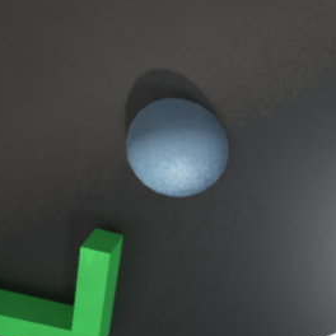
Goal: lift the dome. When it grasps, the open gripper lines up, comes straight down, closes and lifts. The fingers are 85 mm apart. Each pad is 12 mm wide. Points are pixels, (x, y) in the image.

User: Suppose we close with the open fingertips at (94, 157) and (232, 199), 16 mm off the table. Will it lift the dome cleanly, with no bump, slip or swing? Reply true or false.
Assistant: false
